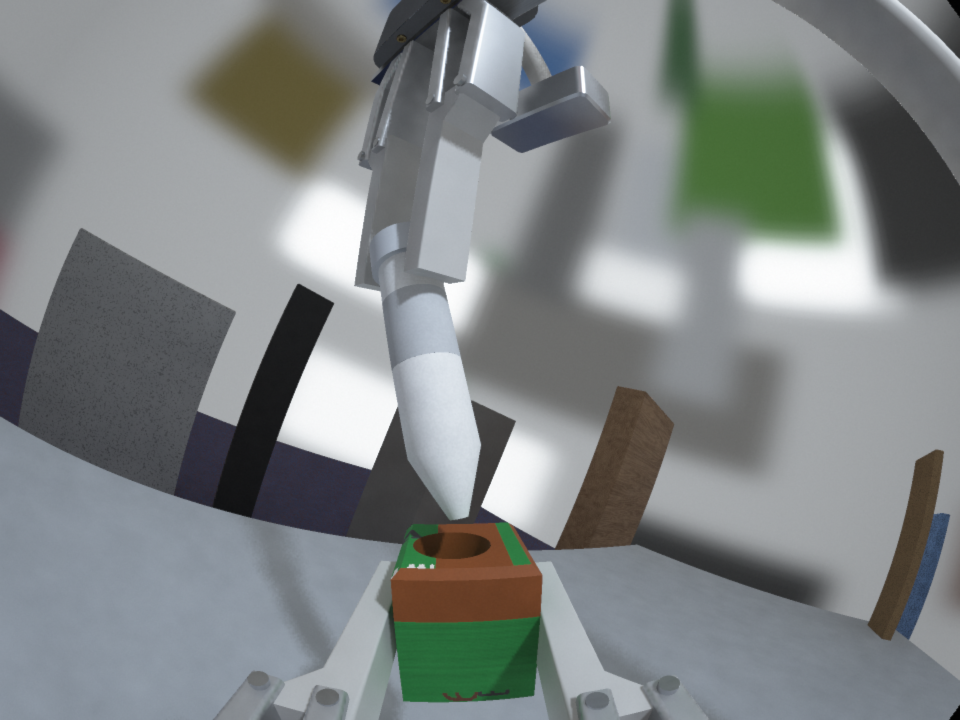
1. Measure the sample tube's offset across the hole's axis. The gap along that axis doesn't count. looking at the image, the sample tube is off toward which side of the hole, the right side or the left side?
the right side

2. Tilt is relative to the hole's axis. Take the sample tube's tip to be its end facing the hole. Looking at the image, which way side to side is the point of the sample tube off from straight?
Right

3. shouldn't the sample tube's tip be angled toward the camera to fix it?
no

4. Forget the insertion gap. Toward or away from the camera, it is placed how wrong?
Too much toward the camera

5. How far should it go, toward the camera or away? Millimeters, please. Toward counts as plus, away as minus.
-2 mm
